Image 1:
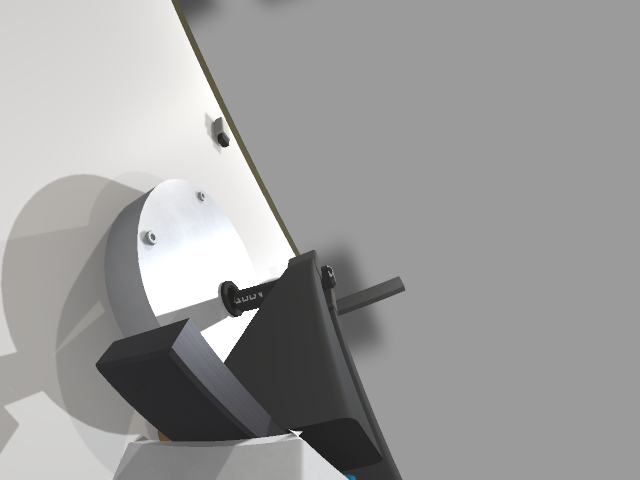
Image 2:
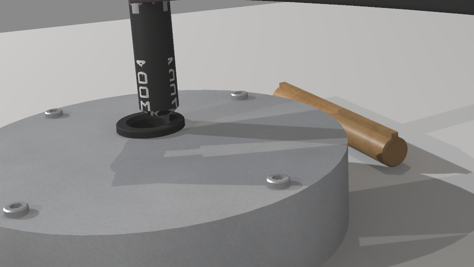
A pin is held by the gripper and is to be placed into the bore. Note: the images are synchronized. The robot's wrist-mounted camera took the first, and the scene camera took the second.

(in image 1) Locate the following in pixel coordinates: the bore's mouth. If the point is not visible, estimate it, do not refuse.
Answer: (234,297)
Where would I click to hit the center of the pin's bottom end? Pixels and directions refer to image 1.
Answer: (237,302)
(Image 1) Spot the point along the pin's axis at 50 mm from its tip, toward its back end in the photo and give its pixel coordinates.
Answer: (317,280)
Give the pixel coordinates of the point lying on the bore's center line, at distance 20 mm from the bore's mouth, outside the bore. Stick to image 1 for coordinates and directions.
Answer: (263,287)
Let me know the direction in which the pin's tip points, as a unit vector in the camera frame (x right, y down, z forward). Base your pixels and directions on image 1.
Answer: [-0.96, 0.29, 0.07]
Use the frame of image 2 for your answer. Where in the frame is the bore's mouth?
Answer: (150,120)
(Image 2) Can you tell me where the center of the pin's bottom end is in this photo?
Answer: (159,112)
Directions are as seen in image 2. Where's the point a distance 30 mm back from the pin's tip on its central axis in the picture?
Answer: (151,23)
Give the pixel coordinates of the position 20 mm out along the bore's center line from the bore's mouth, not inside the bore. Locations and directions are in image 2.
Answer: (143,62)
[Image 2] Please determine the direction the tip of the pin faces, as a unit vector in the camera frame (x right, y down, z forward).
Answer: [0.07, 0.97, 0.24]
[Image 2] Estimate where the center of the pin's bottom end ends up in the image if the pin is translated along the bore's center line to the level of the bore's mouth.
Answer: (160,118)
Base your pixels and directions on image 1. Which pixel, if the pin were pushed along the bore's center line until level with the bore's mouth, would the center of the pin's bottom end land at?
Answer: (234,302)
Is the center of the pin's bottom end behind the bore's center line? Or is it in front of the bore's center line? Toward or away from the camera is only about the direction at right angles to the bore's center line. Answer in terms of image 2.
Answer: behind
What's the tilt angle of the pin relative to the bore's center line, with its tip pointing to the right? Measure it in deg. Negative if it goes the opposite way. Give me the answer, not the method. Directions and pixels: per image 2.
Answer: -0.5
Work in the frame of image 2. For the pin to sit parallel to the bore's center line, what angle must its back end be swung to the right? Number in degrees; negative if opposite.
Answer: -0.5
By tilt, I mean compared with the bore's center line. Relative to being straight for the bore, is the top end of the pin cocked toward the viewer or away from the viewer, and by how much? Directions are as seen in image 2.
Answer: Away from the viewer, 4.6°
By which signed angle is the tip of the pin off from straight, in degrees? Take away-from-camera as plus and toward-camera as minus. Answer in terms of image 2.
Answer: -4.6°
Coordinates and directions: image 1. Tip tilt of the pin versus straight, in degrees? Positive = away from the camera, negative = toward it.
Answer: -1.9°
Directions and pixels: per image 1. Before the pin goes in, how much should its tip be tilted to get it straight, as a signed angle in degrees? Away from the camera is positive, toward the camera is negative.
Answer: +1.9°
